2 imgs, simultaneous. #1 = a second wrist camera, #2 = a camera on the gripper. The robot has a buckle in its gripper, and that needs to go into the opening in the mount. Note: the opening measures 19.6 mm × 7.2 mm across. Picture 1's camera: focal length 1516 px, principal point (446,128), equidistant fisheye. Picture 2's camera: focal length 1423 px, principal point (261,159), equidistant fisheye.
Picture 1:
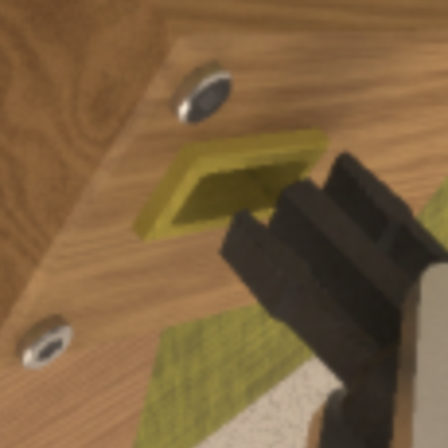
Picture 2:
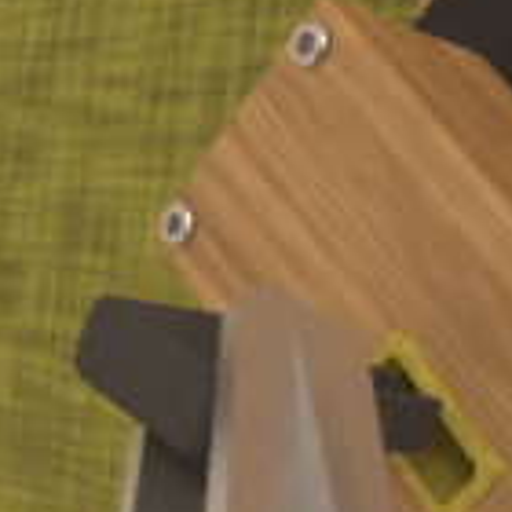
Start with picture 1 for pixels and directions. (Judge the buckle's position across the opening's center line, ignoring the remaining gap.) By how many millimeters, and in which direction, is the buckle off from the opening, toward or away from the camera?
4 mm away from the camera
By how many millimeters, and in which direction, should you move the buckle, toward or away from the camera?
4 mm toward the camera
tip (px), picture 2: (383,398)
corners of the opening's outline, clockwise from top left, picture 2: (391,350), (480,470), (441,510), (357,391)
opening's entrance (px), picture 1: (243,191)
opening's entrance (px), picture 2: (416,429)
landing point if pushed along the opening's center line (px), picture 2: (394,398)
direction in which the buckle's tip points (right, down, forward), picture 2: [0.69, 0.18, 0.70]
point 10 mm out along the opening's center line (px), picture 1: (305,259)
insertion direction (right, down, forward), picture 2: [0.68, 0.16, 0.72]
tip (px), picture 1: (284,201)
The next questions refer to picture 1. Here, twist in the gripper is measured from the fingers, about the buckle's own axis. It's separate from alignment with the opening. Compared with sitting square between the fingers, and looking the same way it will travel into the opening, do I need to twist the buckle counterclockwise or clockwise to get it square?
clockwise
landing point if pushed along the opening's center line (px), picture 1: (271,187)
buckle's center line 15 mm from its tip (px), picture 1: (381,300)
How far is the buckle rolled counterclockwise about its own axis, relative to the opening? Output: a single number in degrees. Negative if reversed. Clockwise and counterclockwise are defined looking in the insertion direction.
+22.8
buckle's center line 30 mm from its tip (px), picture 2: (203,380)
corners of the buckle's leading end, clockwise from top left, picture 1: (233,214), (348,149), (330,188), (218,254)
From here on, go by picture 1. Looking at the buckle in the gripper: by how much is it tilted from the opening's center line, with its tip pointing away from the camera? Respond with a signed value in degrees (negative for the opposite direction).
-2.0
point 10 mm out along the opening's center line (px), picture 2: (364,428)
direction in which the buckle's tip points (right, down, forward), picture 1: [-0.69, -0.66, 0.29]
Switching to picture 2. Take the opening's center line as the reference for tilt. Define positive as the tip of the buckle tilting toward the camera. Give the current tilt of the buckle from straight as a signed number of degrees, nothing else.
1.6
